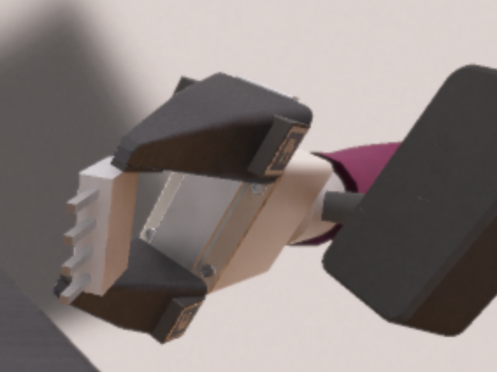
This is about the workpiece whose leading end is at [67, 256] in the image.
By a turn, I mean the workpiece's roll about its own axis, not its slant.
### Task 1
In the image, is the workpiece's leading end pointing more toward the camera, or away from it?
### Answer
toward
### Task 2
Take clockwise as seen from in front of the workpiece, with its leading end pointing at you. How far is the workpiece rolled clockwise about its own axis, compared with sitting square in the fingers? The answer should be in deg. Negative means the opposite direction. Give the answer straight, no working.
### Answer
-17
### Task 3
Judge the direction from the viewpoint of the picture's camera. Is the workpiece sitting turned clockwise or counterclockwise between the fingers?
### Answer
counterclockwise
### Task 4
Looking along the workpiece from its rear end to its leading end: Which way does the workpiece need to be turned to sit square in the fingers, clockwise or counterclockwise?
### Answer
counterclockwise
